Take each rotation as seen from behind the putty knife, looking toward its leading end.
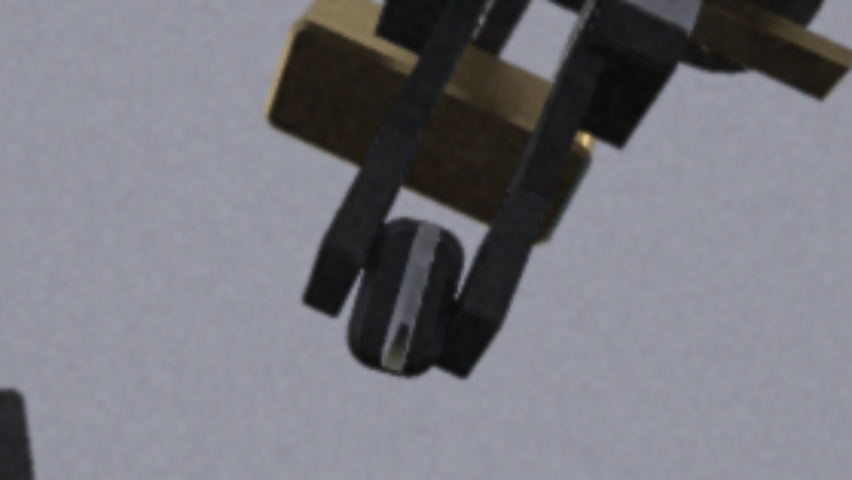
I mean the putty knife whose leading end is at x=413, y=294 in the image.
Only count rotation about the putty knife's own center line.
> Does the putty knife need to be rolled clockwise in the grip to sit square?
no
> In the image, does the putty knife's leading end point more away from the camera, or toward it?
toward
